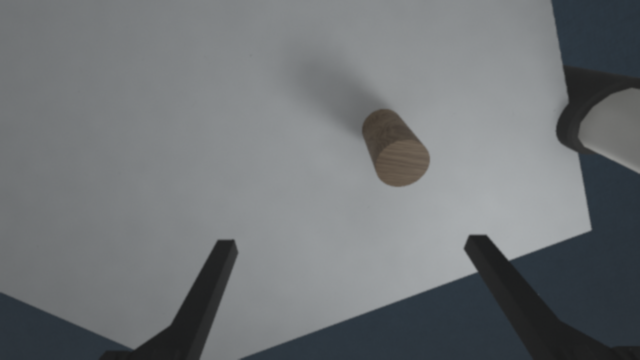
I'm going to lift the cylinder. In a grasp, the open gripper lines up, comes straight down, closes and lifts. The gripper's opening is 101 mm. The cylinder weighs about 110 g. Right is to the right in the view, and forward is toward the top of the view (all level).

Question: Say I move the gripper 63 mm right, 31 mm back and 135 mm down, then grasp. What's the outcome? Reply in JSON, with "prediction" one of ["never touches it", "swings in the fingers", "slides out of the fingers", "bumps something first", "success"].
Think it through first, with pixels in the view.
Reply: Open fingertips: (347, 163) and (452, 160)
Their height above the table: 85 mm
Way in: clear.
The fingers overlap it by 9 mm from their tips.
Width at the pads: 49 mm
Once gripped, the pads press on it head-on.
Weight: about 110 g
Center of mass: (390, 144), 1 mm horizontally from the middle of where it's gripped
The pads can hold that.
Answer: {"prediction": "success"}

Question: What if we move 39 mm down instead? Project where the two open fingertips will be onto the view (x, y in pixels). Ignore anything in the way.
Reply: (256, 195) and (432, 191)

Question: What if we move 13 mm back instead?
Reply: (241, 265) and (456, 262)

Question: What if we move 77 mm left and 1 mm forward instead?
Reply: (63, 243) and (289, 239)

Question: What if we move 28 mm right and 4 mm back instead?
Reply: (299, 253) and (525, 249)
